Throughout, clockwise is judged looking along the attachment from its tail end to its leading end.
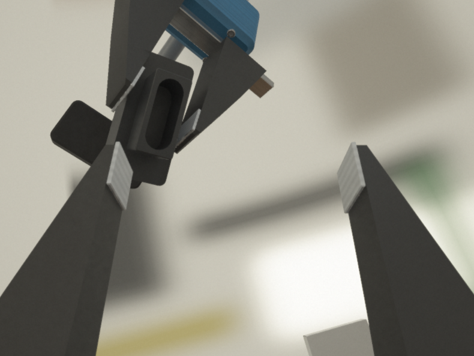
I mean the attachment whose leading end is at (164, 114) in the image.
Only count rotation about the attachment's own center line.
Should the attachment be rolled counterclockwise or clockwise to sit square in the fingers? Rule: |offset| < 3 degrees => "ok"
counterclockwise
